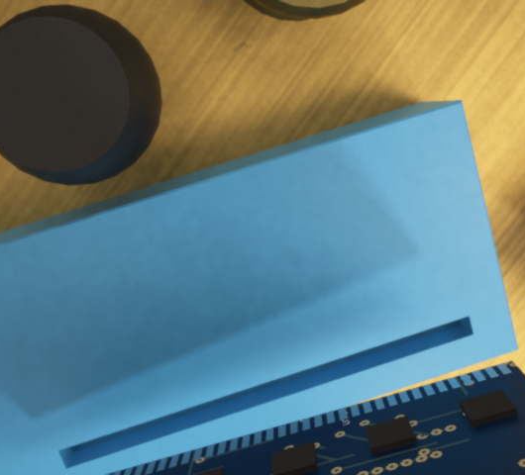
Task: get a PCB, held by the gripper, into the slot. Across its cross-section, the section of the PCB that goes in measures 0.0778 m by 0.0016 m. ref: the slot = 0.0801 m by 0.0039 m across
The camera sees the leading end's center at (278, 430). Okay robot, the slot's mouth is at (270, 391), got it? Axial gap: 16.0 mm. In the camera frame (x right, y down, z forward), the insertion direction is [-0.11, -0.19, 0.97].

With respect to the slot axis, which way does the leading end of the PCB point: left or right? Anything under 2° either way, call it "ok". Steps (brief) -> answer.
Leading end at (278, 430)
10 mm back along its center line: (277, 463)
If it were straight, that would be at (285, 463)
The difference has a component of 7.5 px left
At about 6.84 px/mm, that's 7.5 / 6.84 = 1.1 mm
Its rear end leans asin(1.1 / 10) = 6° that way, so its leading end points right
Answer: Right
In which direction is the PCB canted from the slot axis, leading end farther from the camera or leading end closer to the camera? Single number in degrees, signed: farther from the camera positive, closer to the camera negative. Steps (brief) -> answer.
If it were straight, the PCB would be seen about 29° from end-on
It's seen about 28° from end-on
Its rear end leans 29 - 28 = 1° closer to the camera, so its leading end points farther from the camera
Answer: 1
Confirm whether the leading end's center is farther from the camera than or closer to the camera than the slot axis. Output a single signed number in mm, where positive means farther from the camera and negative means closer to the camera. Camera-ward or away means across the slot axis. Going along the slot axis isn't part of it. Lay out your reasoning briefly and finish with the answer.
Leading end at (278, 430), slot at (270, 391)
Gap along the axis ≈ 16.0 mm
Pushed straight in, it lands at (268, 388)
Its miss has a component of 3.3 px closer to the camera
Scale that way ≈ 4.97 px/mm
Offset = 3.3 / 4.97 = 0.7 mm
Answer: -0.7
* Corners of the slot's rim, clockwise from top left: (58, 450), (469, 315), (473, 334), (66, 468)
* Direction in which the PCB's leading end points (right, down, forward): [0.00, -0.19, 0.98]
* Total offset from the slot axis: 0.7 mm
